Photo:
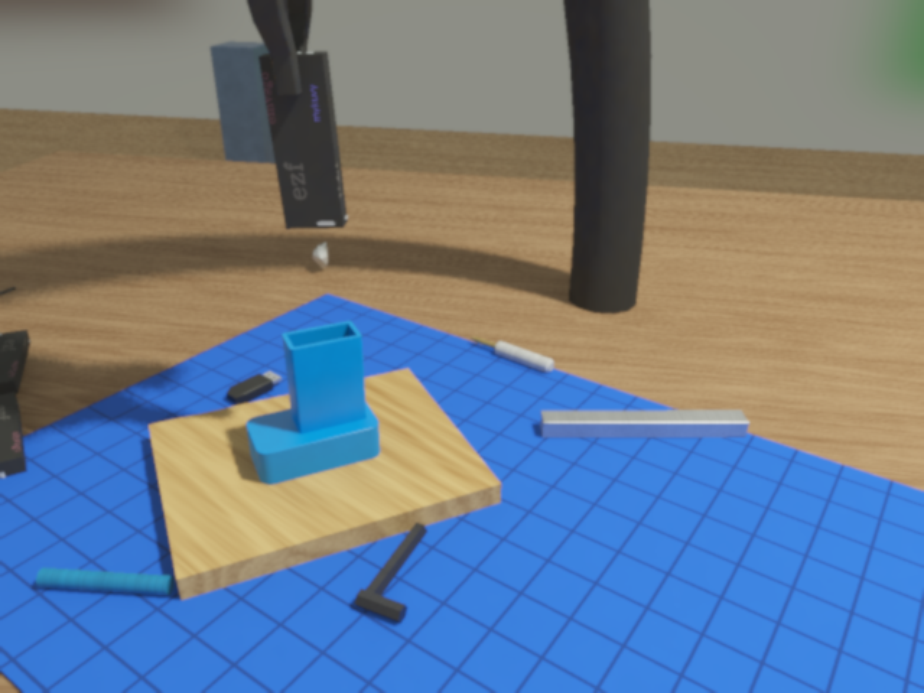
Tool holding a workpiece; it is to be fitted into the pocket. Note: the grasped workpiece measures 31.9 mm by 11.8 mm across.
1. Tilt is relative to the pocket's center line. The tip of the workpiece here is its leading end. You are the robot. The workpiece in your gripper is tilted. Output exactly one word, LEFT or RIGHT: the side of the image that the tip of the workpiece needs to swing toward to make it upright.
LEFT
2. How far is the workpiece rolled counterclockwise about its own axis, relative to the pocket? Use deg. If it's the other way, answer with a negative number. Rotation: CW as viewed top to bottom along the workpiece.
-29
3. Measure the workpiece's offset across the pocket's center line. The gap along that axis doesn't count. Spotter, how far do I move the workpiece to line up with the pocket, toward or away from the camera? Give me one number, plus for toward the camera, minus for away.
+4.0 mm
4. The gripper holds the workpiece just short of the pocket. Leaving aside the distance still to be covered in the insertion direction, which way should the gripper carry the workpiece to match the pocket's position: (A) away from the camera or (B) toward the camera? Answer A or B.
B
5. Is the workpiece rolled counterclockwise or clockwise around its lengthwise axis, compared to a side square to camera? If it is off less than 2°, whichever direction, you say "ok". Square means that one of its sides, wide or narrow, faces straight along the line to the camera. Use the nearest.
Clockwise
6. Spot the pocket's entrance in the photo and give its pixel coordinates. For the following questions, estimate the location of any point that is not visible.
[321, 334]
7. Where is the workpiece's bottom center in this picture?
[317, 225]
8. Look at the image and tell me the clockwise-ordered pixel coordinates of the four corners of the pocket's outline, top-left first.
[286, 334], [348, 323], [357, 335], [293, 347]
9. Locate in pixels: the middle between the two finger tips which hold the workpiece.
[294, 89]
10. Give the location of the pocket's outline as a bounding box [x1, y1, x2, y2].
[286, 323, 357, 347]
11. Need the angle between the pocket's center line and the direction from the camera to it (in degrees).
63
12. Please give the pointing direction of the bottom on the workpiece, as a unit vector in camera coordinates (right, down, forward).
[0.04, 0.88, 0.47]
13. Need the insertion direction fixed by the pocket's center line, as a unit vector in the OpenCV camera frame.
[-0.01, 0.88, 0.48]
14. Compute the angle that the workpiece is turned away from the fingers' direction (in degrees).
0
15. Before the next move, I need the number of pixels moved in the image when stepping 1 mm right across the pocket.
1.7
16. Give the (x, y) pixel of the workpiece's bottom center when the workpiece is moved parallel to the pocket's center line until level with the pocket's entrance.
[326, 331]
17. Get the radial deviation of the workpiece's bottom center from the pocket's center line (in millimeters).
4.8
